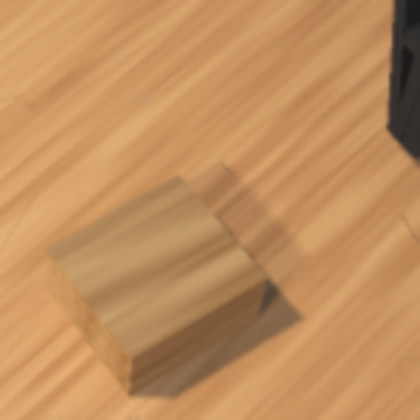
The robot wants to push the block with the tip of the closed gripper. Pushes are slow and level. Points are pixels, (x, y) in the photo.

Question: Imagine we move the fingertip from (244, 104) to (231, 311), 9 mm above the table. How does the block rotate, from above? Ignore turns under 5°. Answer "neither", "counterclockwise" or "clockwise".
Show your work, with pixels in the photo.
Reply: In the photo, it goes mostly down.
The center of mass is at (153, 284). Projected to the push's height, it's at (154, 277).
The push's line passes right of the center of mass.
Pushing down, right of the center of mass, turns it clockwise.
Answer: clockwise
